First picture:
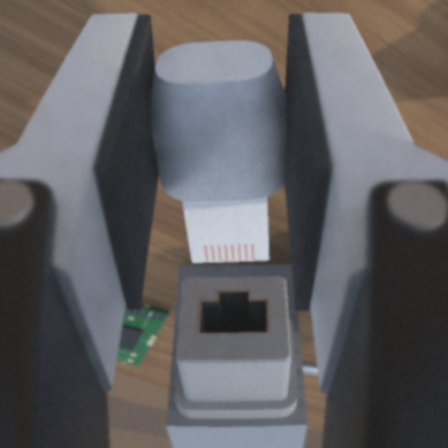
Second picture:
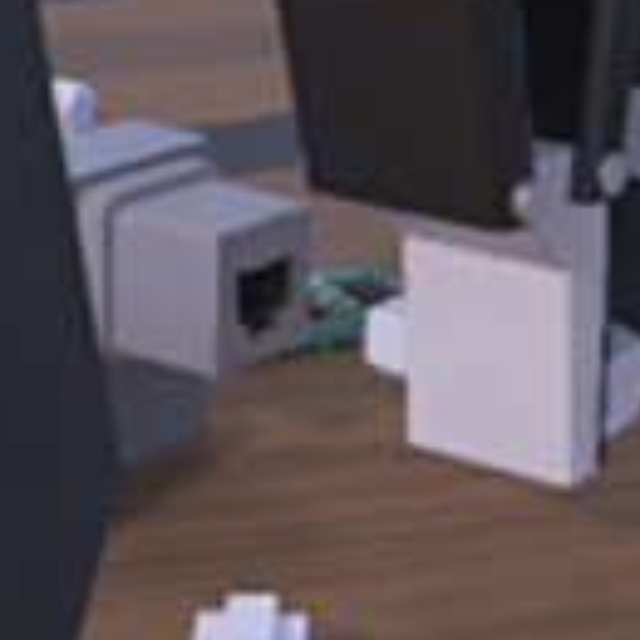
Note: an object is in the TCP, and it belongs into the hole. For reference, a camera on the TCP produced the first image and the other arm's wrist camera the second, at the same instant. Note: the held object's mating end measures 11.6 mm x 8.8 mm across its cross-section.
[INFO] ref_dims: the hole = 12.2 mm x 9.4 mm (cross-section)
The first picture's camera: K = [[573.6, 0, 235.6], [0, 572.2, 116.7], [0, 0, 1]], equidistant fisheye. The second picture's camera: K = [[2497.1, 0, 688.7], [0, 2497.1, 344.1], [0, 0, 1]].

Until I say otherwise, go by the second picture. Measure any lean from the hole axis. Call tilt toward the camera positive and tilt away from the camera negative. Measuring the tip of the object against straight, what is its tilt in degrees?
+2.3°
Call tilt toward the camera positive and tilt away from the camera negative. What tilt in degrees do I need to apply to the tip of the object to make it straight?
-2.3°
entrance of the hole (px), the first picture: (233, 316)
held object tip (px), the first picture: (230, 246)
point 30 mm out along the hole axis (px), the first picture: (227, 200)
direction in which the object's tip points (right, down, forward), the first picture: [0.06, 0.82, 0.56]
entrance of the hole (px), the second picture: (263, 290)
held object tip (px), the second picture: (392, 323)
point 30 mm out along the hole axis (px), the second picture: (459, 342)
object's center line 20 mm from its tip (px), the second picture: (530, 362)
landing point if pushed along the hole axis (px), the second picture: (263, 288)
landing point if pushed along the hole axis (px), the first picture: (234, 317)
